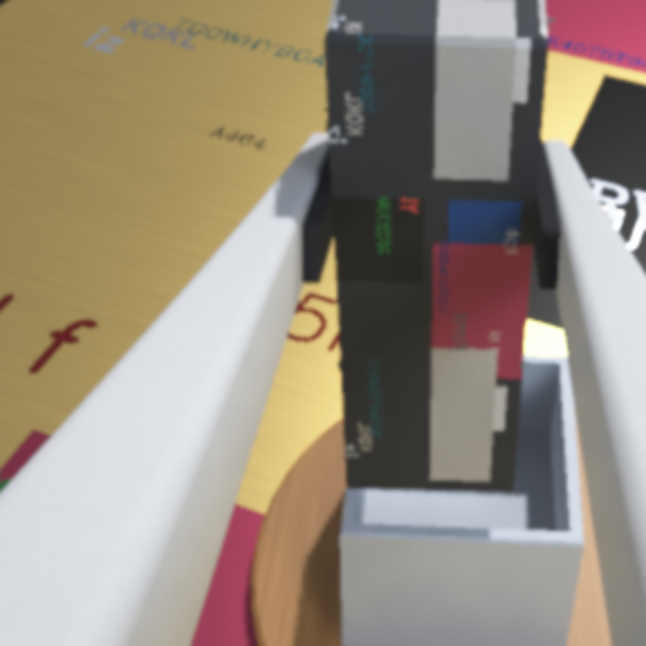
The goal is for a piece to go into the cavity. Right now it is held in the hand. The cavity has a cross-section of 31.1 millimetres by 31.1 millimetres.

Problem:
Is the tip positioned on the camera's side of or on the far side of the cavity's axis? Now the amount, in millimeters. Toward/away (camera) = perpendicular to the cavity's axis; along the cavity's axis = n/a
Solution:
5.2 mm to the camera's side
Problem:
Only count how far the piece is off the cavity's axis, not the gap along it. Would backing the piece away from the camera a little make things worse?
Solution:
No
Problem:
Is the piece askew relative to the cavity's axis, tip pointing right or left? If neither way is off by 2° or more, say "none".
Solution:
none
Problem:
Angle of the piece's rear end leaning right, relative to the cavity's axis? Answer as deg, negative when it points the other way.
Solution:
-1
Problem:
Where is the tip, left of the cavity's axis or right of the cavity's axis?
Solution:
Left
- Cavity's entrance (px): (465, 437)
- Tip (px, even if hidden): (433, 424)
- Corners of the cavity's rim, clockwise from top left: (373, 354), (560, 362), (570, 531), (354, 523)
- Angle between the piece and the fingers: 70°
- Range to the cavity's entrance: 18.7 cm
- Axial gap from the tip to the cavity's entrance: 9.1 mm
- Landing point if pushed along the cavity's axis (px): (431, 464)
